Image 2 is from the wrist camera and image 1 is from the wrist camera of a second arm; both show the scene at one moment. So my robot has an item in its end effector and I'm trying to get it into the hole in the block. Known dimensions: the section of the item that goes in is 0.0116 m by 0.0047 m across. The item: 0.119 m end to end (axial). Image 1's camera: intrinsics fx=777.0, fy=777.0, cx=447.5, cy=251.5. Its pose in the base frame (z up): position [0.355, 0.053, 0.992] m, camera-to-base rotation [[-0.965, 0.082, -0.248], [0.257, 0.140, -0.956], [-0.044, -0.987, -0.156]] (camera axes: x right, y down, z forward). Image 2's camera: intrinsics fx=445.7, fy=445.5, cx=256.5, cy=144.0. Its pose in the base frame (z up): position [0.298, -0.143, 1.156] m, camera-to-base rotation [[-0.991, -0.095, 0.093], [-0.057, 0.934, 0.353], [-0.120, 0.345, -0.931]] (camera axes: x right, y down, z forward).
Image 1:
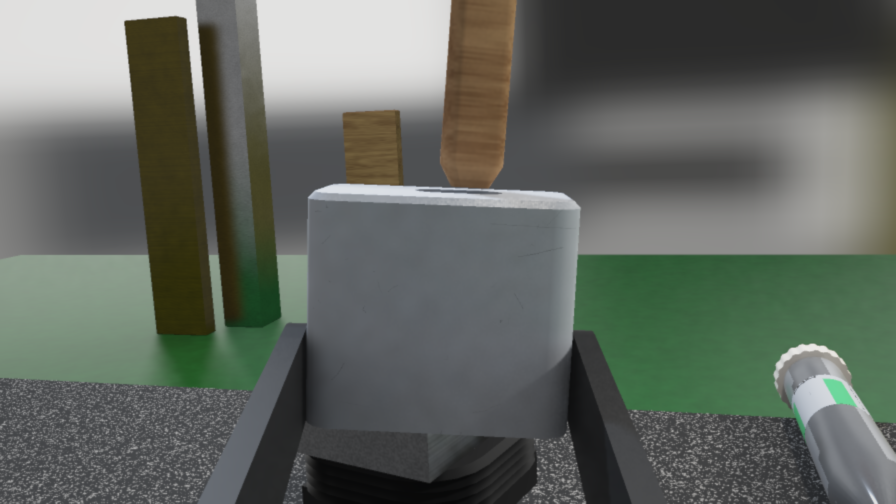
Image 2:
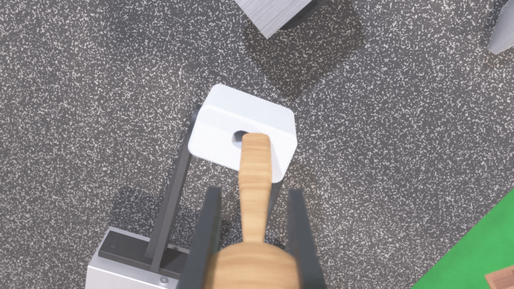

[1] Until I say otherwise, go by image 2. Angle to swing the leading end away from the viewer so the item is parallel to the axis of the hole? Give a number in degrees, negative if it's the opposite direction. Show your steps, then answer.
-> If it were straight, the item would be seen about 20° from end-on
It's seen about 21° from end-on
Its back end leans 21 - 20 = 1° away from the viewer, so its leading end points toward the viewer
Final answer: 1

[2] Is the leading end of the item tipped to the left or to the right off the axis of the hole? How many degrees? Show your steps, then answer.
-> Leading end at [256, 135]
50 mm back along its center line: [254, 192]
If it were straight, that would be at [249, 190]
The difference has a component of 5.6 px to the right
At about 3.18 px/mm, that's 5.6 / 3.18 = 1.8 mm
Its back end leans asin(1.8 / 50) = 2° that way, so its leading end points to the left
Final answer: Left, 2 deg

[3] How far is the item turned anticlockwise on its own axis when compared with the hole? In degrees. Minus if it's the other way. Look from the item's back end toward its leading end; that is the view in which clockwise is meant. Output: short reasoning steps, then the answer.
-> Across its leading end, its midline runs from [248, 135] to [264, 135]
Matched to the hole, that would run from [248, 133] to [264, 138]
So it's rolled about 19° anticlockwise
Final answer: 19

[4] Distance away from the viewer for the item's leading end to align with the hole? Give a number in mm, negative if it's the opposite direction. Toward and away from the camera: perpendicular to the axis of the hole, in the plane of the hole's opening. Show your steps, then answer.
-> Image 2: leading end at [256, 135], hole at [248, 142]
Image 1: leading end at [469, 187], hole at [458, 191]
Let g be the gap along the axis, d the offset away from image 2's camera, and s the offset to the right in image 2
s ≈ 2.7 mm
In image 2 it looks -3.3 mm out along the axis: 0.36 g + 0.93 d - 0.02 s = -3.3
In image 1 it looks 0.9 mm out along the axis: 1.0 g - 0.07 d + 0.01 s = 0.9
Solving: g = 0.6 mm, d = -3.7 mm
Final answer: 3.7

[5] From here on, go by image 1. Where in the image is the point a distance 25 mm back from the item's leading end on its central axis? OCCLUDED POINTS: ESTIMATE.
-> [480, 43]

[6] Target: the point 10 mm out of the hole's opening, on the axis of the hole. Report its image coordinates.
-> [460, 133]

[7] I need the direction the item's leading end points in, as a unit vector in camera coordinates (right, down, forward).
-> [-0.07, 0.99, 0.15]

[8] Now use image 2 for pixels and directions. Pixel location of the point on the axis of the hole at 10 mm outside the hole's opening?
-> [247, 151]

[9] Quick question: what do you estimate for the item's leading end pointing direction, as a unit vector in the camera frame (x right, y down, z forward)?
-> [0.01, -0.37, 0.93]

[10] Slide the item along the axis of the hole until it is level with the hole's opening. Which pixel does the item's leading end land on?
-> [256, 135]

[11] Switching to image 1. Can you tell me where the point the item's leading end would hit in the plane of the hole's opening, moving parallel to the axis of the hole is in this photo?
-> [469, 190]
